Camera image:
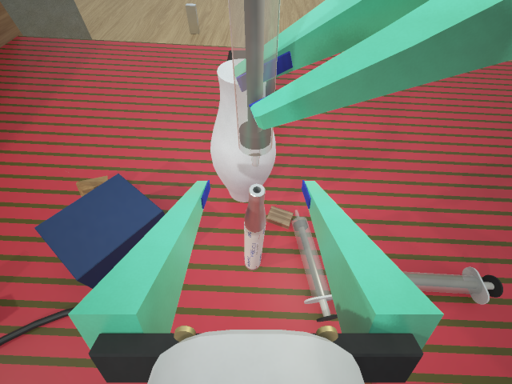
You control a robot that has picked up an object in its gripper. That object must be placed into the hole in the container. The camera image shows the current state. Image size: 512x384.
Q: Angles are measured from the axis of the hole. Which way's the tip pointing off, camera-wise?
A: Toward the camera.
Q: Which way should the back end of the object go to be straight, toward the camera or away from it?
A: Toward the camera, by 5.3°.
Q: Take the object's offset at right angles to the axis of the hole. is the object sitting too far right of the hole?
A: no
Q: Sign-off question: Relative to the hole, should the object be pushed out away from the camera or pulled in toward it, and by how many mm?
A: In toward the camera, 2 mm
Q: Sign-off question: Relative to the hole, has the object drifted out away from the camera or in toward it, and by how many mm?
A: Out away from the camera, 2 mm
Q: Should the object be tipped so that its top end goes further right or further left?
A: right
